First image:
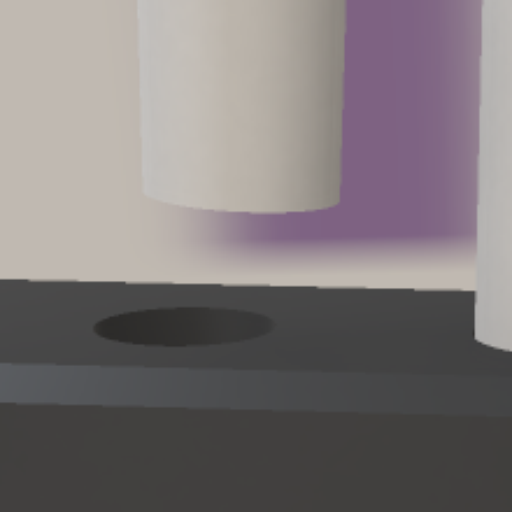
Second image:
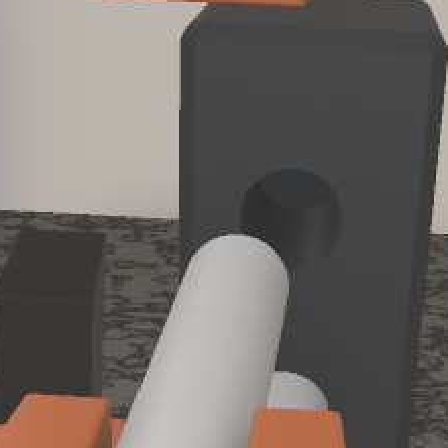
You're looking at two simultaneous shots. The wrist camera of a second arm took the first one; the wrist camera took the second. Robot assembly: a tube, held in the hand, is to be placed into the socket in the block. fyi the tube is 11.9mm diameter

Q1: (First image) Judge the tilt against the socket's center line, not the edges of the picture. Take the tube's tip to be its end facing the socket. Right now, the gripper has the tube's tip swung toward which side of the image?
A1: Left
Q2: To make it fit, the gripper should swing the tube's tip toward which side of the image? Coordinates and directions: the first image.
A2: Right
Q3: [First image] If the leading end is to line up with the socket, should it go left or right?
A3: Left
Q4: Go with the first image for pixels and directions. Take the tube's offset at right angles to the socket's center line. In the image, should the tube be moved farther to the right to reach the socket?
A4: No
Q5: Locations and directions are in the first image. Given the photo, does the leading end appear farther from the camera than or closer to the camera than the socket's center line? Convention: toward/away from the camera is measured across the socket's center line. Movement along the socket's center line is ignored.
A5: Closer
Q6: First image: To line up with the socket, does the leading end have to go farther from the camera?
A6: Yes
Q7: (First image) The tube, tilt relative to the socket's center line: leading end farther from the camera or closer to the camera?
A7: Farther
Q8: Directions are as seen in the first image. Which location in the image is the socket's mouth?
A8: (185, 325)
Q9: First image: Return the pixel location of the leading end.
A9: (242, 194)
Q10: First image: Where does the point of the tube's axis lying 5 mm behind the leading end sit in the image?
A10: (242, 107)
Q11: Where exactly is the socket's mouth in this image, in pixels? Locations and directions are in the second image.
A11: (290, 220)
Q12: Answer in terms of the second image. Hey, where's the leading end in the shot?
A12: (237, 284)
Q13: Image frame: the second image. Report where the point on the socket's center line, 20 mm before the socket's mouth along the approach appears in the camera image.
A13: (282, 272)
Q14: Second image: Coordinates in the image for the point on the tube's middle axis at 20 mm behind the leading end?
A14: (215, 357)
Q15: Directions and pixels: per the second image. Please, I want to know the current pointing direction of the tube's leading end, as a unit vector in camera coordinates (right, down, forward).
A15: [0.10, -0.50, 0.86]
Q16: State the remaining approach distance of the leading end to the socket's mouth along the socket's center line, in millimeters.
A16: 9.2 mm
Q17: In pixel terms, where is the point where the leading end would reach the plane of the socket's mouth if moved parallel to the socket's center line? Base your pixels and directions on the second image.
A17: (243, 260)
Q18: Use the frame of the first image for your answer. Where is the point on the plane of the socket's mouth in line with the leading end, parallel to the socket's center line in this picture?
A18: (249, 346)
